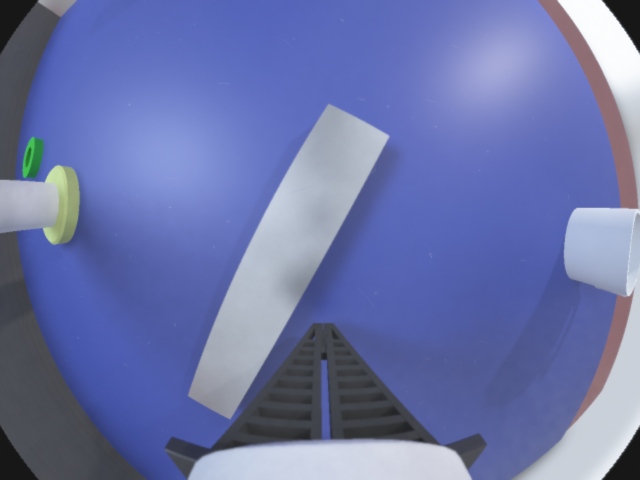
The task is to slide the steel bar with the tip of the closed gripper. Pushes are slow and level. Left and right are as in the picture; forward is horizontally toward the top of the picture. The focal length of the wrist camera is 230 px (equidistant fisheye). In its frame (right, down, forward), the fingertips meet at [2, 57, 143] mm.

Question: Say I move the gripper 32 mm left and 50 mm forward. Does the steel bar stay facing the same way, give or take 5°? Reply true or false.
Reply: false
